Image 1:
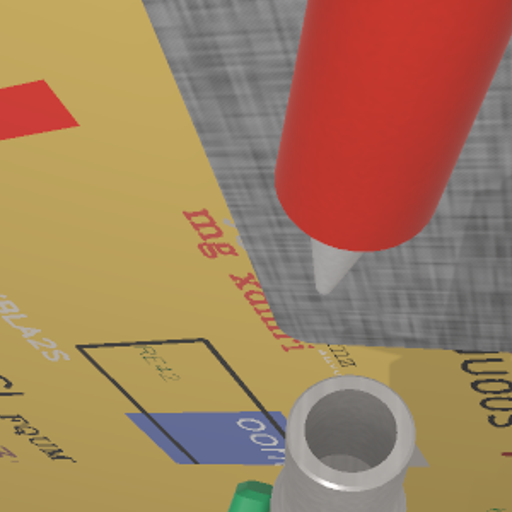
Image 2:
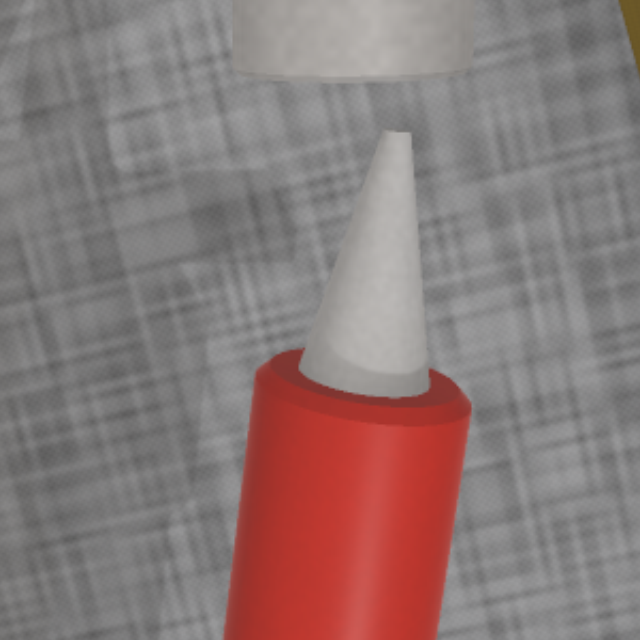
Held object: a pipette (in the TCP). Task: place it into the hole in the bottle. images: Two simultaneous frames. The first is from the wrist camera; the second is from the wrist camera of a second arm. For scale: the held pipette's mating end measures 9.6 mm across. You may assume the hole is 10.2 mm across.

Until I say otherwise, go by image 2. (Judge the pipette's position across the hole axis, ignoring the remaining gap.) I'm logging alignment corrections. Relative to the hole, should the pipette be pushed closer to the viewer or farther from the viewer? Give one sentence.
It should be pushed closer to the viewer.
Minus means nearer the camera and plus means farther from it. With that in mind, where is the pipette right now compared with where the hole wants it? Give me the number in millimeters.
+15 mm
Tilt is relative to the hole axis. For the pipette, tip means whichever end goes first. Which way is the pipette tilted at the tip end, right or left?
Right
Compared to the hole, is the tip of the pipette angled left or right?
Right.
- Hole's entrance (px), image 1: [350, 430]
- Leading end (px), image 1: [324, 286]
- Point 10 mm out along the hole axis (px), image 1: [357, 389]
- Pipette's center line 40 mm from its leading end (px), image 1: [406, 22]
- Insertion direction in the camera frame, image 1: [0.09, 0.39, 0.91]
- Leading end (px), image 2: [397, 130]
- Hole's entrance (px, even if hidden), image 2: [350, 72]
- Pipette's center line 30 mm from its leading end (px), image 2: [343, 519]
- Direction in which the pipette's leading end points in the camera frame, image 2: [0.09, -0.98, -0.19]
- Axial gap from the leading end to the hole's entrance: 6 mm
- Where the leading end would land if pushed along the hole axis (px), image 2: [398, 53]
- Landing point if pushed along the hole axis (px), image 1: [322, 312]
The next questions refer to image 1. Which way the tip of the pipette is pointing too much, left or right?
It points too much to the left.
